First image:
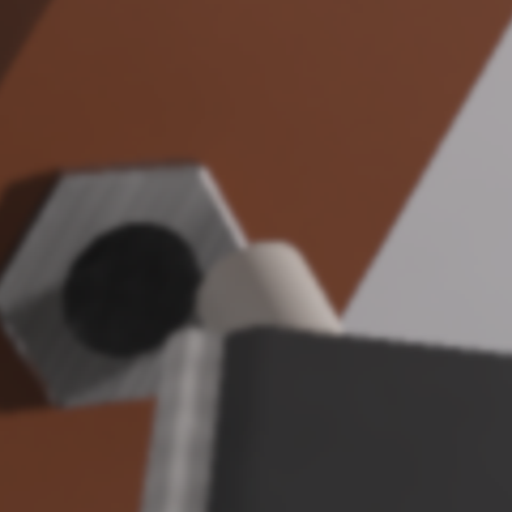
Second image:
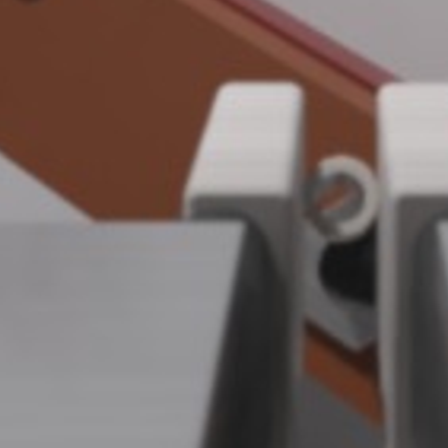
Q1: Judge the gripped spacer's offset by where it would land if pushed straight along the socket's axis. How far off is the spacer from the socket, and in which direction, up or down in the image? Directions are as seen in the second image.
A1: 6.6 mm up
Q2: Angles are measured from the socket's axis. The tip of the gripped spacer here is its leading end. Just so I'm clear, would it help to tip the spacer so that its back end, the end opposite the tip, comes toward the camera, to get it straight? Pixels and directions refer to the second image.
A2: No
